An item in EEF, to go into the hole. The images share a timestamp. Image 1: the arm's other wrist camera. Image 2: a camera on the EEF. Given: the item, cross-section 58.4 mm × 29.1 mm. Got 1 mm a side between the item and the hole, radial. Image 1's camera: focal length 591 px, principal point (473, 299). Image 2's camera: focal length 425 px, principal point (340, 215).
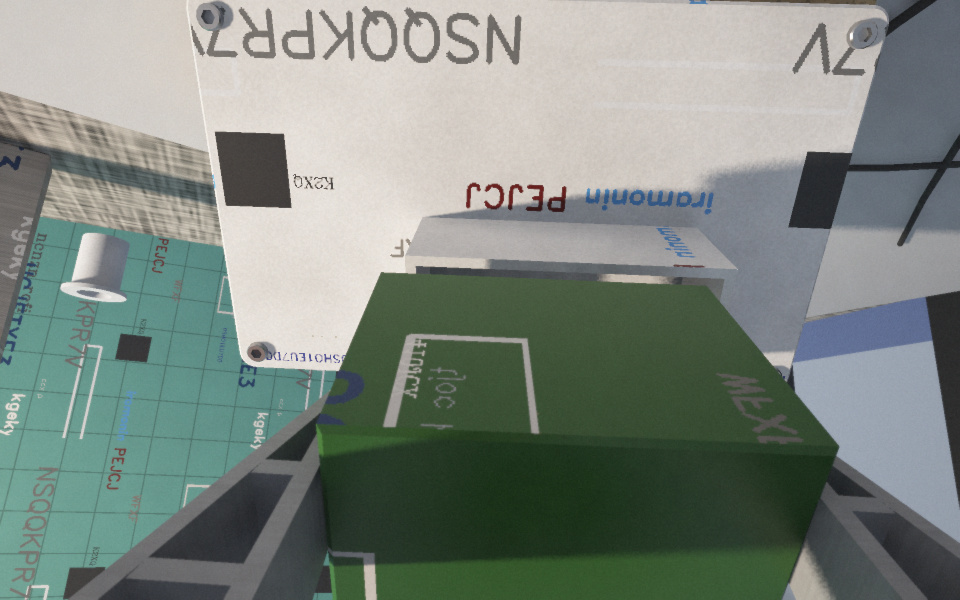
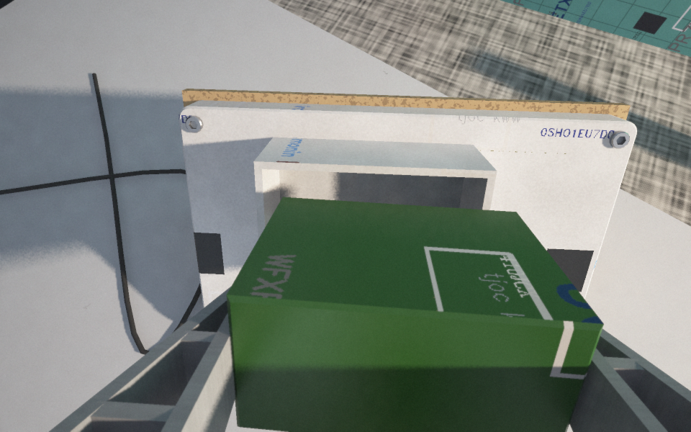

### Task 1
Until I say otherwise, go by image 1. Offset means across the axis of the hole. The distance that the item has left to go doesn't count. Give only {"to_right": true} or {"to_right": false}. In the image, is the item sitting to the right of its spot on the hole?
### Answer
{"to_right": false}
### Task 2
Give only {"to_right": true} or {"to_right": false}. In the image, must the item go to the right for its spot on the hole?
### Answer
{"to_right": true}
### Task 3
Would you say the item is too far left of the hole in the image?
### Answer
Yes
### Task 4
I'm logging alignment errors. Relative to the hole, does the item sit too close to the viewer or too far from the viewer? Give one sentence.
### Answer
It sits too close to the viewer.
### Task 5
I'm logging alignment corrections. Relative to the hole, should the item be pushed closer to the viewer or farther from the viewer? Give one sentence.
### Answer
It should be pushed farther from the viewer.
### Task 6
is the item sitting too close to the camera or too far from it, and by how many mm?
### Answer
too close to the camera, 4.6 mm
